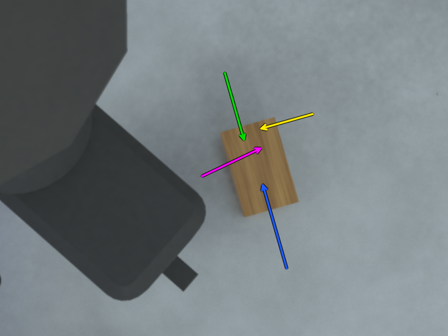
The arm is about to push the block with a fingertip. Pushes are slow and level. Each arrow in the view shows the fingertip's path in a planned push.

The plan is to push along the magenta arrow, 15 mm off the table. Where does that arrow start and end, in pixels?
From [202, 176] to [260, 148]

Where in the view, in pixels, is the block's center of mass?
[258, 168]

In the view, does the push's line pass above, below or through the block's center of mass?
Above it

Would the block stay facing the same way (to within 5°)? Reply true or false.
false
